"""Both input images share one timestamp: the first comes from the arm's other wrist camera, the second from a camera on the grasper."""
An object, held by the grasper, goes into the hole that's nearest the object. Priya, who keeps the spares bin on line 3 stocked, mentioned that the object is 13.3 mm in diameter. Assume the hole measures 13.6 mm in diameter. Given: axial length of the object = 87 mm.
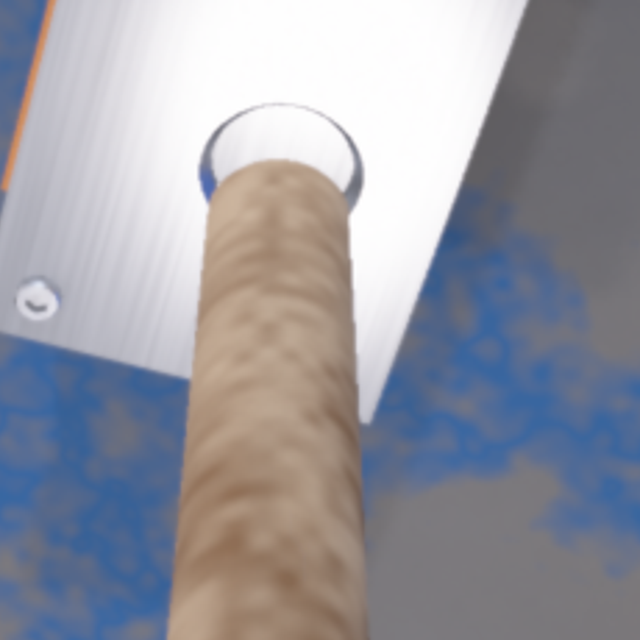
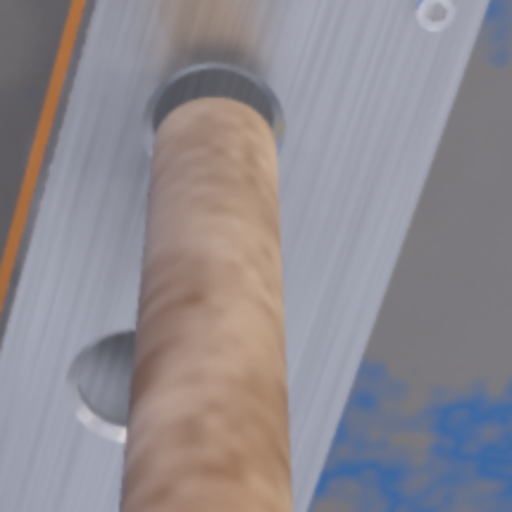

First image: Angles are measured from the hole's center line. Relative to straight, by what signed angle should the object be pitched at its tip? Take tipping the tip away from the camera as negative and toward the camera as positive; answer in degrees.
+2.6°

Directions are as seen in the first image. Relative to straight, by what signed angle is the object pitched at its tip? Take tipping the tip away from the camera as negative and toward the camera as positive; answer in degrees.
-2.6°

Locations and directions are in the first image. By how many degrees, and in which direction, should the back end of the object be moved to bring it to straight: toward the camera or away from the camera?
2.6°, away from the camera

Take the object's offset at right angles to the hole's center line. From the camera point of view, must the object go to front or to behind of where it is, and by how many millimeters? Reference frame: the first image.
To front, 0.8 mm
